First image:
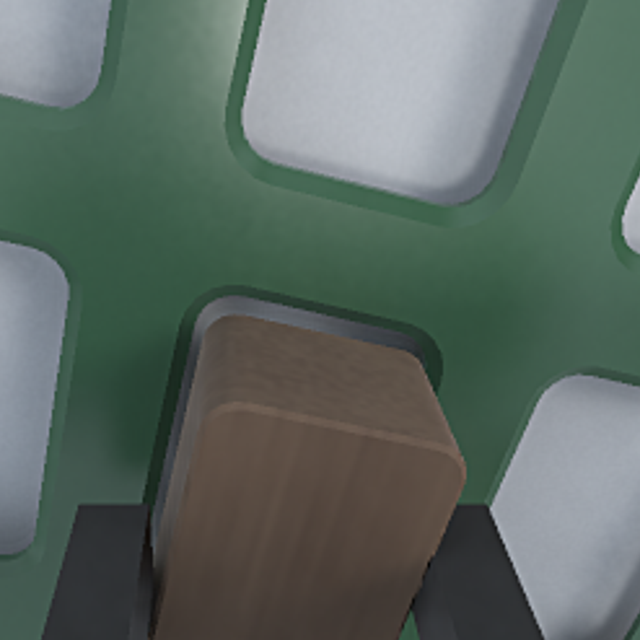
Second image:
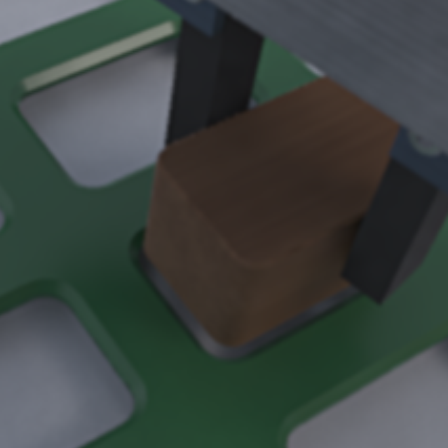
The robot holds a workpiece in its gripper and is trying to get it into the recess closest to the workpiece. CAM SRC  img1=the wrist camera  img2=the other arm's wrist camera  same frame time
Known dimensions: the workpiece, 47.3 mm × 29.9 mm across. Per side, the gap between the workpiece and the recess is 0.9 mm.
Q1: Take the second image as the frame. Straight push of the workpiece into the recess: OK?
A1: Yes. It's lined up and straight, so slide it straight in.
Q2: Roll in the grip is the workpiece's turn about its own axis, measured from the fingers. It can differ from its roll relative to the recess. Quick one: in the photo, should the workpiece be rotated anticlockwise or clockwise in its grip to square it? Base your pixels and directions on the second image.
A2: It should be rotated anticlockwise in its grip.
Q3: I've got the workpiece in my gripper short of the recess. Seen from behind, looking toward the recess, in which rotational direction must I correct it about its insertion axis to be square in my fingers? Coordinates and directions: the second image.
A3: Counter-clockwise
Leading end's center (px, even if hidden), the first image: (277, 485)
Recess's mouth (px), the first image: (275, 479)
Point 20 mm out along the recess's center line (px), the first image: (281, 560)
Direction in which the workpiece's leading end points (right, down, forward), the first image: [-0.01, -0.54, 0.84]
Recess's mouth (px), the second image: (274, 249)
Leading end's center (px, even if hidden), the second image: (275, 247)
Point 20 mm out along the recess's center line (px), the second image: (295, 184)
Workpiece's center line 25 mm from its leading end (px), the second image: (303, 164)
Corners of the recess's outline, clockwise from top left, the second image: (128, 244), (318, 152), (418, 255), (221, 363)
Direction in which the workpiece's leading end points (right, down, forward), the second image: [-0.06, 0.55, 0.83]
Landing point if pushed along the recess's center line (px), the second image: (274, 250)
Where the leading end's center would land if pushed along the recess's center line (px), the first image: (276, 481)
